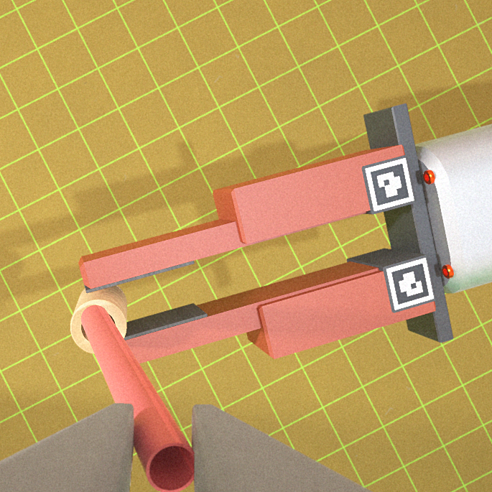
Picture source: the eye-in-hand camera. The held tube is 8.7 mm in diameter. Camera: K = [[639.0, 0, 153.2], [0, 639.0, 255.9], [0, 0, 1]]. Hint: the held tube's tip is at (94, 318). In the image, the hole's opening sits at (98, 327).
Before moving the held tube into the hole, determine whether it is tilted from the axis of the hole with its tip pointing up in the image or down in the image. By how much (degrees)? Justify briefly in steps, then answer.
Tip at (94, 318)
50 mm back along its center line: (121, 370)
If it were straight, that would be at (83, 370)
The difference has a component of 1.3 px down in the image
At about 4.1 px/mm, that's 1.3 / 4.1 = 0.3 mm
Its back end leans asin(0.3 / 50) = 0° that way
Answer: 0 degrees

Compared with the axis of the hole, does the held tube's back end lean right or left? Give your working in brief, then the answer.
Tip at (94, 318)
50 mm back along its center line: (121, 370)
If it were straight, that would be at (83, 370)
The difference has a component of 38.0 px right
At about 4.27 px/mm, that's 38.0 / 4.27 = 8.9 mm
Its back end leans asin(8.9 / 50) = 10° that way, so its tip points left
Answer: right

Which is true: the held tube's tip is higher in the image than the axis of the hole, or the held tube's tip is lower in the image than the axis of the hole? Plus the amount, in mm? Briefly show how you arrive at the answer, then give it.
Tip at (94, 318), hole at (98, 327)
Gap along the axis ≈ 1.7 mm
Pushed straight in, it lands at (95, 317)
Its miss has a component of 10.2 px up in the image
Scale that way ≈ 3.1 px/mm
Offset = 10.2 / 3.1 = 3.3 mm
Answer: higher, 3.3 mm

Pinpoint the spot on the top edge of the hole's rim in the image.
(98, 310)

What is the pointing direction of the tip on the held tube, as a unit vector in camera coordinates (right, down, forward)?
[-0.21, -0.15, 0.97]
